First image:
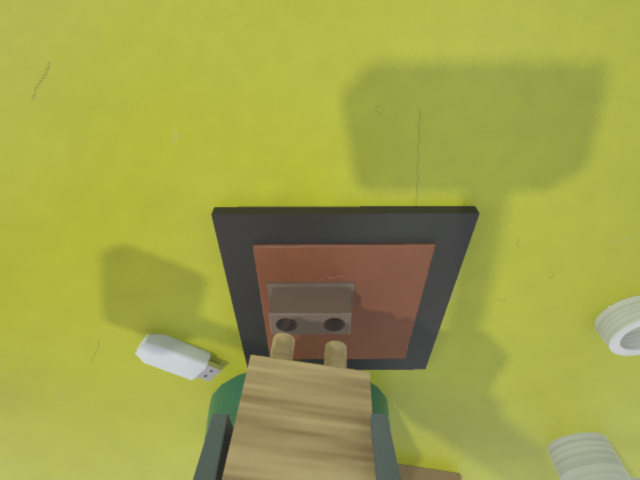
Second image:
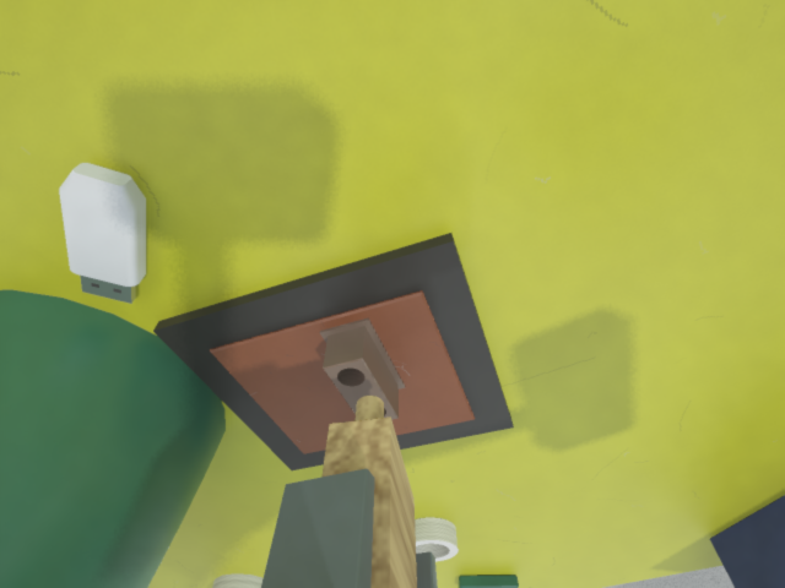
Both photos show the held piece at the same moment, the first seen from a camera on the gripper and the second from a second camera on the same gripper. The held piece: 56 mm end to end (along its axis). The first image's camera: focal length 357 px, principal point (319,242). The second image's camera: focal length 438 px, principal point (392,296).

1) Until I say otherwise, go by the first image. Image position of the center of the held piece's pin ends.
(310,342)
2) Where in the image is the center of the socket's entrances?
(310,324)
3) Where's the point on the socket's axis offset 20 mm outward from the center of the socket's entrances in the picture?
(309,371)
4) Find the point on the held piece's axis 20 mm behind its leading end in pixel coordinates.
(305,395)
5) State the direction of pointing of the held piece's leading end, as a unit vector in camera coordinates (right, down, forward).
[0.05, -0.62, 0.78]
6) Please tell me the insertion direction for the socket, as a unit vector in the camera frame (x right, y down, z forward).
[-0.01, -0.64, 0.77]
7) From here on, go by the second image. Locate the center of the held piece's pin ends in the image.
(376,423)
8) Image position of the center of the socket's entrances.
(362,395)
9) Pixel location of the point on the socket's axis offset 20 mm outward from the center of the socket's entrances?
(358,452)
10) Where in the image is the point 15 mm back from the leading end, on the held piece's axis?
(375,469)
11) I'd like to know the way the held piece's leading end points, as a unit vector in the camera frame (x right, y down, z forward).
[0.00, -0.59, 0.81]
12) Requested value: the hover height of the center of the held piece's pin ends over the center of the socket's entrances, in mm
11.6 mm
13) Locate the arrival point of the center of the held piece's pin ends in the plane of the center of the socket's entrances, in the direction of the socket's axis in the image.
(378,392)
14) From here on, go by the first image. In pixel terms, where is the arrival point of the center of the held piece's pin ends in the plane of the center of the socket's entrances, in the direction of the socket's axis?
(310,316)
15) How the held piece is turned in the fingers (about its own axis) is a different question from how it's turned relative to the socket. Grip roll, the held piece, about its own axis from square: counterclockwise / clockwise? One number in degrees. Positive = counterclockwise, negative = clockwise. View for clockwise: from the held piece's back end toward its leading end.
-10
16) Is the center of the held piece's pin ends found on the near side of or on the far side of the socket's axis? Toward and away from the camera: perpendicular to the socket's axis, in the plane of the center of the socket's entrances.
near side
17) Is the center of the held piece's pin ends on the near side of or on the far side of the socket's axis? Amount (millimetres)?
near side, 5.2 mm
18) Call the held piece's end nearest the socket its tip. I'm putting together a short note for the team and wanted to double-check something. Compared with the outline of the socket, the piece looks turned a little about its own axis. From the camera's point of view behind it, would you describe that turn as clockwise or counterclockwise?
Clockwise
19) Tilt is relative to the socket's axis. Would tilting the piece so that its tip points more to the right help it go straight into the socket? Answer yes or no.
no
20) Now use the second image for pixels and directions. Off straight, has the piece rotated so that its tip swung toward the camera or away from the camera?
Away from the camera
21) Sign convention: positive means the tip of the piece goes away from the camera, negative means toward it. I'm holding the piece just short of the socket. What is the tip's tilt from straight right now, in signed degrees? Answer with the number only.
3
